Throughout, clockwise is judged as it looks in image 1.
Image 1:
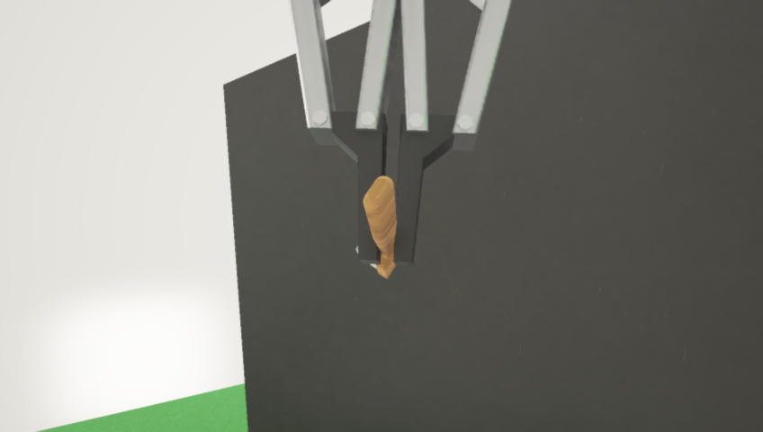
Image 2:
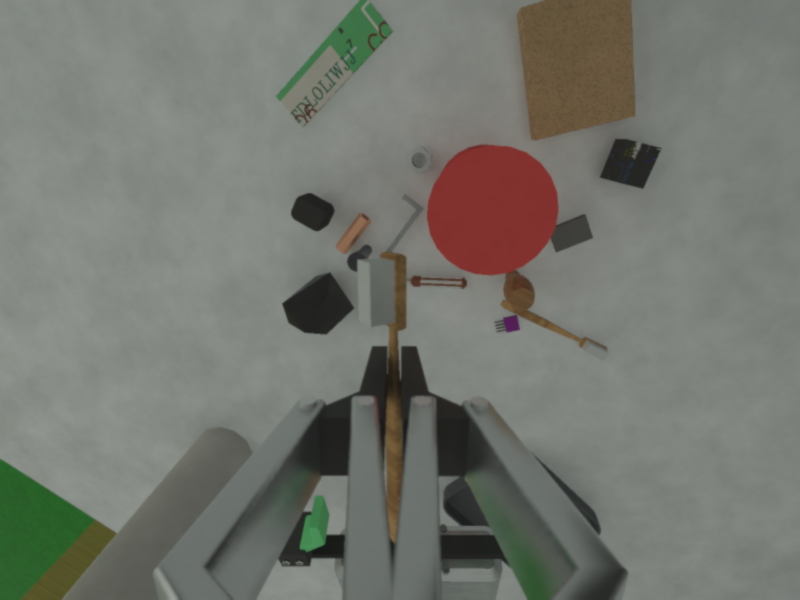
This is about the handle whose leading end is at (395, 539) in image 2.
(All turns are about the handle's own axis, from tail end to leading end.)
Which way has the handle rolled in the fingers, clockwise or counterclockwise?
clockwise
